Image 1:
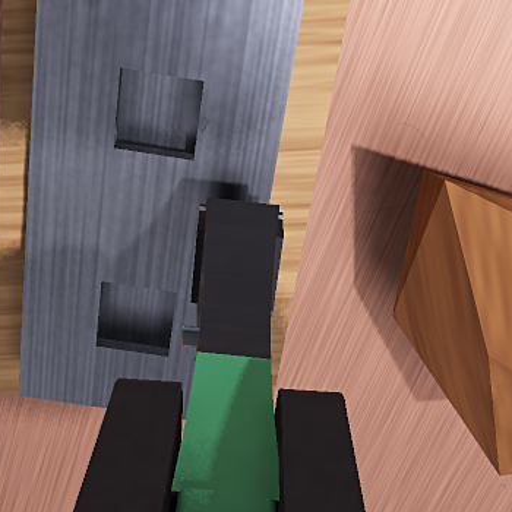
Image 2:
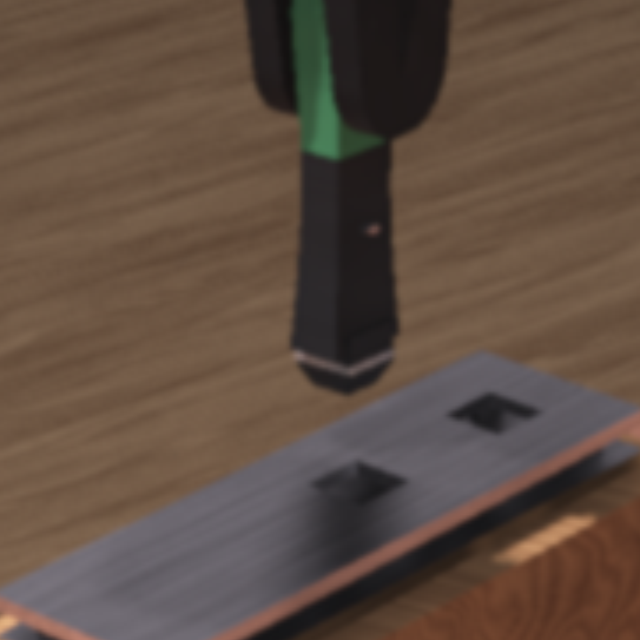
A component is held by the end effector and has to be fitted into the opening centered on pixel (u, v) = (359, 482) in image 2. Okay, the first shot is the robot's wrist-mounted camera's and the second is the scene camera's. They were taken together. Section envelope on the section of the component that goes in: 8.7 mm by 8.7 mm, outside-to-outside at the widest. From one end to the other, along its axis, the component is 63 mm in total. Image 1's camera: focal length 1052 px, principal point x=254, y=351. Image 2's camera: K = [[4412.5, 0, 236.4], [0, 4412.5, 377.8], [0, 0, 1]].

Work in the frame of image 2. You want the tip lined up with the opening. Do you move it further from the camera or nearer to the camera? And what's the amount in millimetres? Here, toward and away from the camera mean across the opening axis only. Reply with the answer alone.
nearer, 14.0 mm
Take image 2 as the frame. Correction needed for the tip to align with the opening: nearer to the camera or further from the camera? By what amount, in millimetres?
nearer, 14.0 mm
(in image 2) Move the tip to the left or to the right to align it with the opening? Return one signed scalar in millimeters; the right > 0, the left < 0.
1.7
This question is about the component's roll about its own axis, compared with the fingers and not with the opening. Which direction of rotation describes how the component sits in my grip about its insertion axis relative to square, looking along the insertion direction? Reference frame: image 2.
Clockwise
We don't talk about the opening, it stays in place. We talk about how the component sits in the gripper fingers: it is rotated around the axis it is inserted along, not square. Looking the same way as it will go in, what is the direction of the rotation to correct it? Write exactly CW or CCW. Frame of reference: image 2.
CCW
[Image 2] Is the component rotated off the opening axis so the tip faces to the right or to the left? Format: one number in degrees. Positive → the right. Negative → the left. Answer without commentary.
-1
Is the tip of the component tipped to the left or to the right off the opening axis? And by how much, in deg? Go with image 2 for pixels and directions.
left, 1 degree
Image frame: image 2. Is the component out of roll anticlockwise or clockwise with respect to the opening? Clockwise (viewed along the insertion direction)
anticlockwise
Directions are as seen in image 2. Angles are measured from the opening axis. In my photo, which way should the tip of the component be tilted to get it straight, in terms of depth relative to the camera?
Away from the camera
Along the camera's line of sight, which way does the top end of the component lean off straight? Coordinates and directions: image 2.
Away from the camera
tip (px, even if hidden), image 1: x=238, y=231
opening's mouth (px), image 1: x=157, y=115
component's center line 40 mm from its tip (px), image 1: x=224, y=470
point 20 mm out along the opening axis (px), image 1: x=133, y=181
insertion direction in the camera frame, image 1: [0.03, -0.50, 0.86]
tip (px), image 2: x=344, y=384
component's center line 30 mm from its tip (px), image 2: x=346, y=158
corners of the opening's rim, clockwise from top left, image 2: x=307, y=484, x=356, y=459, x=411, y=480, x=362, y=506
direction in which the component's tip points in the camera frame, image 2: [0.00, 0.93, 0.37]
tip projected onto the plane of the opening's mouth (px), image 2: x=345, y=433
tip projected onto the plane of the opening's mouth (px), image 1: x=241, y=207
